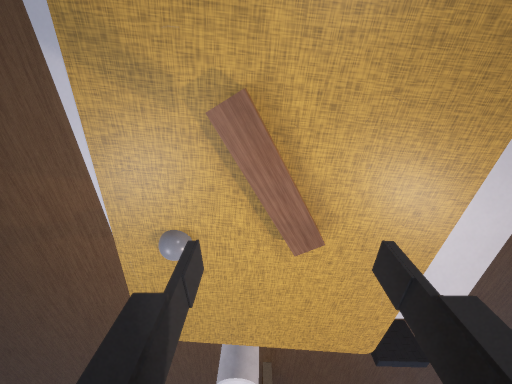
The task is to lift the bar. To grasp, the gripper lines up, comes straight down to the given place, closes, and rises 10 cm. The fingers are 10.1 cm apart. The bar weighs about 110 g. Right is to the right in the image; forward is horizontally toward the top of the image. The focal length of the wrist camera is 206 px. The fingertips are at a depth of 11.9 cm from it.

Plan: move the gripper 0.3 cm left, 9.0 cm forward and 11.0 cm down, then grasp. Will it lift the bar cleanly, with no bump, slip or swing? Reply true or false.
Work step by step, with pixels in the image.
Open fingertips: [218, 84] and [335, 82]
Their height above the table: 1.4 cm
Way in: clear.
The fingers overlap it by 1.1 cm from their tips.
They only catch its edge, so the first finger pushes it aside.
Answer: false
